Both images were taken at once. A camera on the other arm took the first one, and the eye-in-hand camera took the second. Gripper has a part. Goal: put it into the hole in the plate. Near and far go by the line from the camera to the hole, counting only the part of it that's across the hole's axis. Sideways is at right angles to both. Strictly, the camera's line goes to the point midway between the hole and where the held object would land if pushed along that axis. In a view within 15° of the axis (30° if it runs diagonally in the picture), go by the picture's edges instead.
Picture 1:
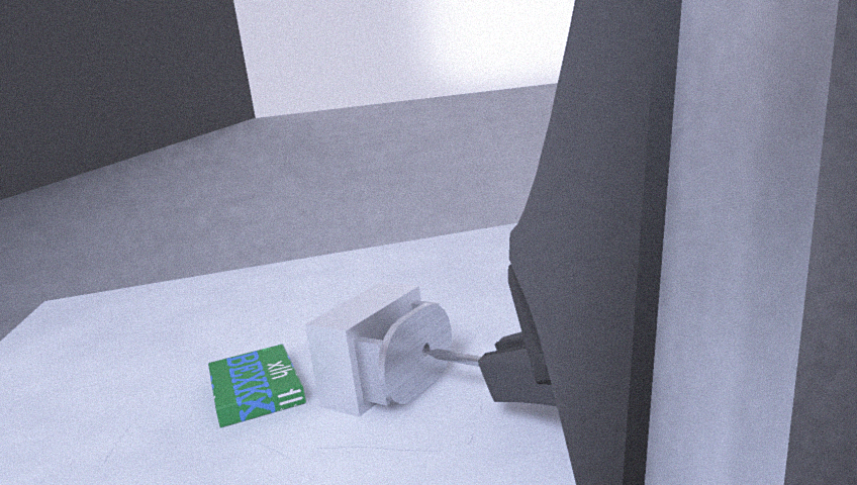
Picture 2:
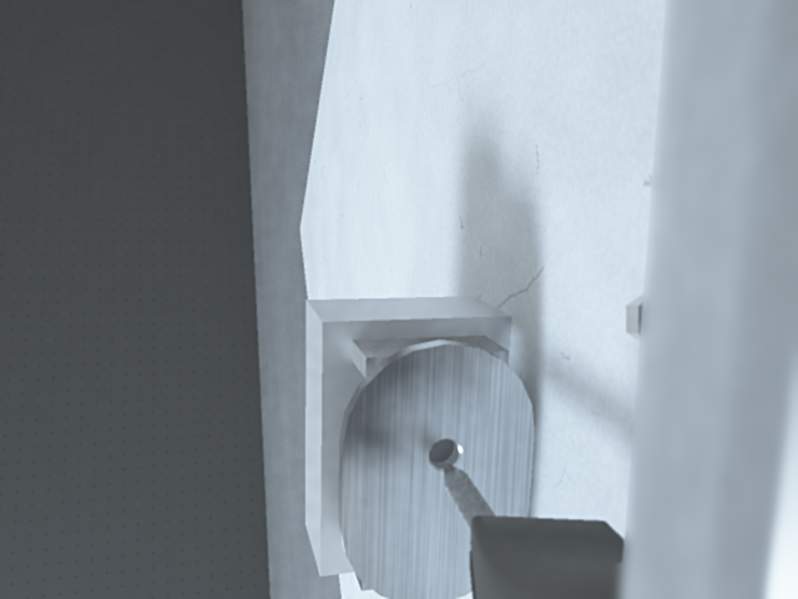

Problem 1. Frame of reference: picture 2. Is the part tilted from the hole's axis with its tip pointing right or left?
Right
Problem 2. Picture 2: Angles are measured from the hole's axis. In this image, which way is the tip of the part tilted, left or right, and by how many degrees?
Right, 3 degrees
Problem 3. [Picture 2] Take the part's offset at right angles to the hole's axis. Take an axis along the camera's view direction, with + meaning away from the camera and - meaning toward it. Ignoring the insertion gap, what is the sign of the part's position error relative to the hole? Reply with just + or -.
+
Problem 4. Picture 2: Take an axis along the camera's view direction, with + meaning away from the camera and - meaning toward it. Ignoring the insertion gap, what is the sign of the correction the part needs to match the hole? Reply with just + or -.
-
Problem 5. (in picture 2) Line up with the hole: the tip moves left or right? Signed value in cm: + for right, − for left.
0.08
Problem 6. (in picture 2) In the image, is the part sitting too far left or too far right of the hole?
Left
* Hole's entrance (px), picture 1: x=426, y=349
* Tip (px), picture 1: x=425, y=351
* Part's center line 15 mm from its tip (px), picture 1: x=463, y=358
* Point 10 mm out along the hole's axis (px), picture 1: x=452, y=354
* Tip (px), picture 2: x=445, y=463
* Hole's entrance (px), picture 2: x=445, y=454
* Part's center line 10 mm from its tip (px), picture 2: x=469, y=500
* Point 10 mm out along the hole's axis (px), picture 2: x=471, y=486
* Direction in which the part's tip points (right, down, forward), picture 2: [-0.24, -0.24, 0.94]
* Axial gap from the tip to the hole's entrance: 0.02 cm
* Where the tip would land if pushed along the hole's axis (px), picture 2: x=444, y=463
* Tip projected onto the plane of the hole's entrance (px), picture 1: x=424, y=351
